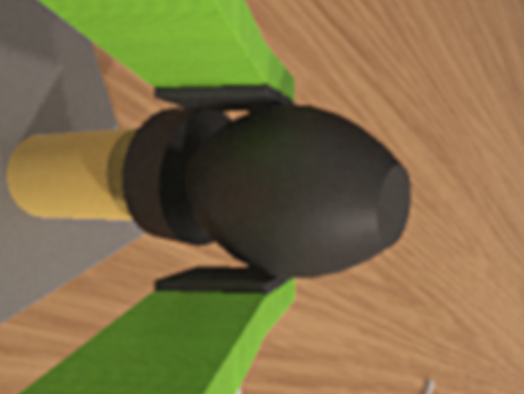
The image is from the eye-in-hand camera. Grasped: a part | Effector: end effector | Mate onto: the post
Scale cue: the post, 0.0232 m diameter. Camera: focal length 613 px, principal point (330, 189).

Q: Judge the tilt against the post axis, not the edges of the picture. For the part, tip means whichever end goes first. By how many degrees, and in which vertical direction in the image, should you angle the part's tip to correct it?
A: 7° down
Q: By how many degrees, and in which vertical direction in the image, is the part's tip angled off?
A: 7° up
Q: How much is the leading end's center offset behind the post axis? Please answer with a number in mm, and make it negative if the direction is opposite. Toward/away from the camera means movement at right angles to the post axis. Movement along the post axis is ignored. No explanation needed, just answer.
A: 0
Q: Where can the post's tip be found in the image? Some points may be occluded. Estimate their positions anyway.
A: (143, 174)
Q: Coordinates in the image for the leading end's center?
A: (172, 173)
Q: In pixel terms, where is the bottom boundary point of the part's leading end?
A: (168, 238)
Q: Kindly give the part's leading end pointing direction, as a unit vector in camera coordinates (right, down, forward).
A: [-0.86, -0.12, 0.49]
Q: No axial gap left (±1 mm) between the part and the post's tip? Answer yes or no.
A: no
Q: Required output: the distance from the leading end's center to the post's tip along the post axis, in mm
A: 10 mm
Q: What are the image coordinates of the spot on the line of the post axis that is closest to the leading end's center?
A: (172, 173)
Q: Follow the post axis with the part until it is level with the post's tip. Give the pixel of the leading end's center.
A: (143, 174)
